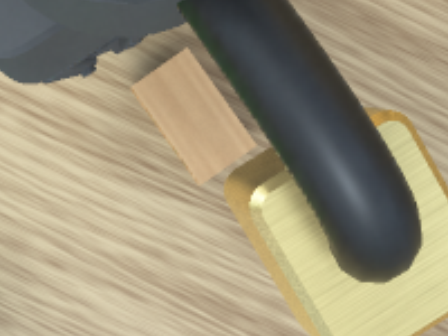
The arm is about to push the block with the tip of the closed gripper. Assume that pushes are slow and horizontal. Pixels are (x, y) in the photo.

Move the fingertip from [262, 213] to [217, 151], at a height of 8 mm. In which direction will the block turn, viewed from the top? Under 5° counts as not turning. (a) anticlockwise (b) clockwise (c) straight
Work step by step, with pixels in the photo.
In the photo, it goes mostly up.
The center of mass is at [192, 117].
The push's line passes through the center of mass.
Pushing up, through the center of mass, slides it with almost no turn.
Answer: c
